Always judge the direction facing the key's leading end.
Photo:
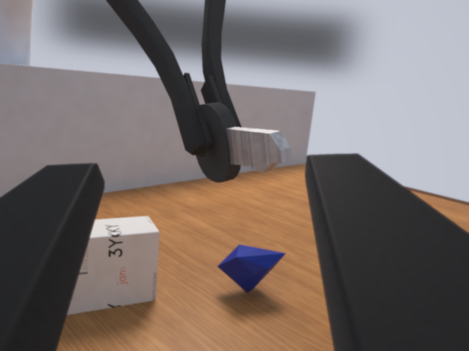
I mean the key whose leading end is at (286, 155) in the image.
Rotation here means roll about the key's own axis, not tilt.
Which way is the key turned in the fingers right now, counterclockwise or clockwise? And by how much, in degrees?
counterclockwise, 11°
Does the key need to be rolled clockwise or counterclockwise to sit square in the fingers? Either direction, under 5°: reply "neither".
clockwise
